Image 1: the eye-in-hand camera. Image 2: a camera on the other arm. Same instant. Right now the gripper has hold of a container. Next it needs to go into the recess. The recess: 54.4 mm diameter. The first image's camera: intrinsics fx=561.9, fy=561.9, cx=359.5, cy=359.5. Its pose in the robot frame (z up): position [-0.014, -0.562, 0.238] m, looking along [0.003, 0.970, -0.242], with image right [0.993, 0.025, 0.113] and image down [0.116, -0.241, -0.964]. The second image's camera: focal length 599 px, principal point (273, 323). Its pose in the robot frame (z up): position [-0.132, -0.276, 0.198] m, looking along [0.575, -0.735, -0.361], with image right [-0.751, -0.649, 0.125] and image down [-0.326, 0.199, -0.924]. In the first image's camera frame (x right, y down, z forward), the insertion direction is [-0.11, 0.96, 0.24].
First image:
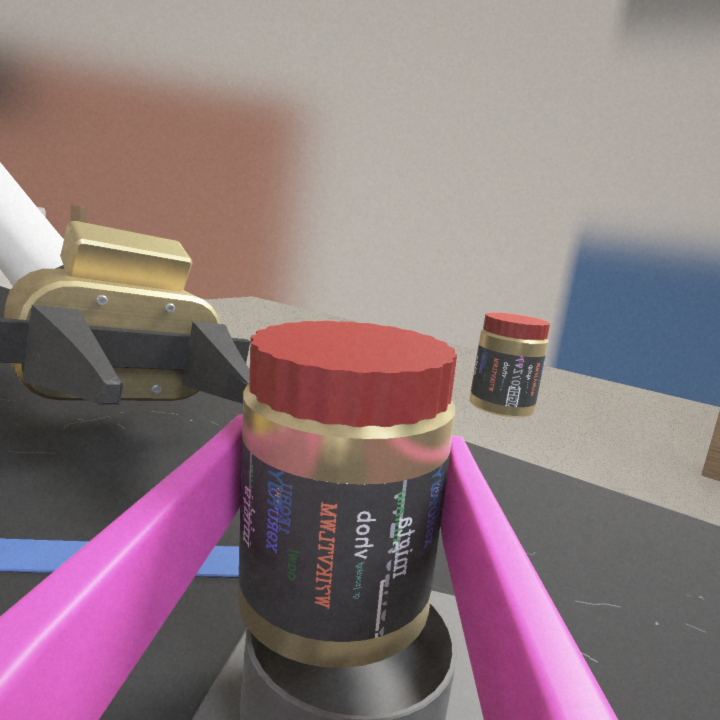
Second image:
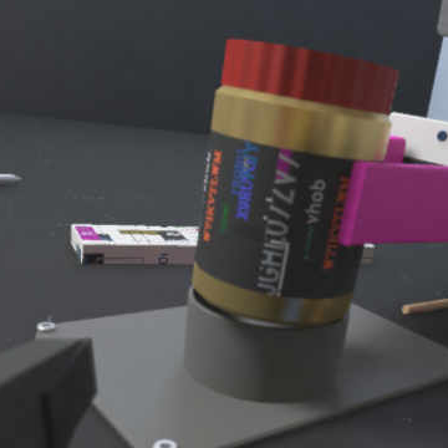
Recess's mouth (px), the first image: (352, 629)
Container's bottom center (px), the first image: (334, 598)
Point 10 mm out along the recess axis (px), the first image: (356, 598)
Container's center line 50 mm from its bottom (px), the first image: (346, 435)
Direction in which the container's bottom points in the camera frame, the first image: [-0.08, 0.96, 0.27]
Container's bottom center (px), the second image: (270, 296)
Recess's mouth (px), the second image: (270, 298)
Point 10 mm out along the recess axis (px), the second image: (273, 270)
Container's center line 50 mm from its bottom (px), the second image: (297, 143)
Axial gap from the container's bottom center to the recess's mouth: 4 mm
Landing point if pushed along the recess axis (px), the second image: (269, 306)
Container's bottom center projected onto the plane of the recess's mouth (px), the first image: (332, 609)
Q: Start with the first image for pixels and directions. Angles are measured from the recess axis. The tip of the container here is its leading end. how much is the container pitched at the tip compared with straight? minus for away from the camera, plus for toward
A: -2°
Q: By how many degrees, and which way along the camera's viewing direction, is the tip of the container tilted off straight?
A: 2° away from the camera
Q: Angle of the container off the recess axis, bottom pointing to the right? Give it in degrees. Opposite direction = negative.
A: 2
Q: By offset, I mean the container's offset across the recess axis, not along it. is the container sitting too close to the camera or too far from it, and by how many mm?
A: too far from the camera, 7 mm
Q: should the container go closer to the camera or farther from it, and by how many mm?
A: closer to the camera, 7 mm
